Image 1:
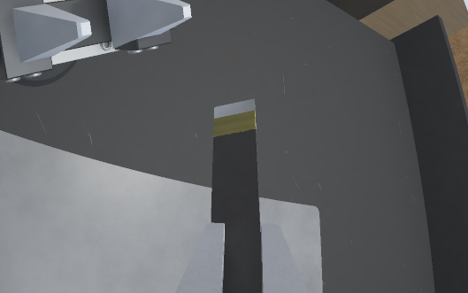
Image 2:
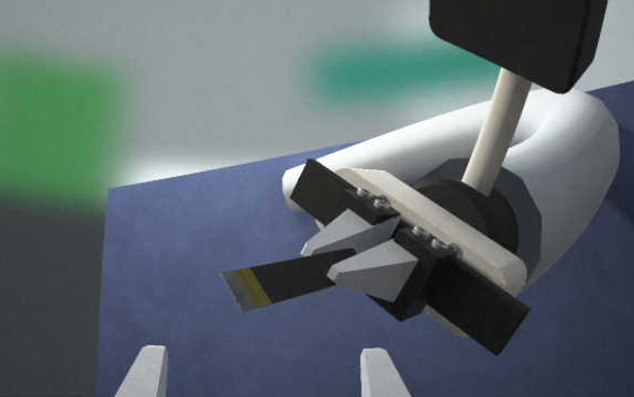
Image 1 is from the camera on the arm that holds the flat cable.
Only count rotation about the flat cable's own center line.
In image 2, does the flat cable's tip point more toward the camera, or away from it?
toward
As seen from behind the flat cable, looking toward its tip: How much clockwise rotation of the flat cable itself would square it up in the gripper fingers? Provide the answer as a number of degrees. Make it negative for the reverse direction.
18
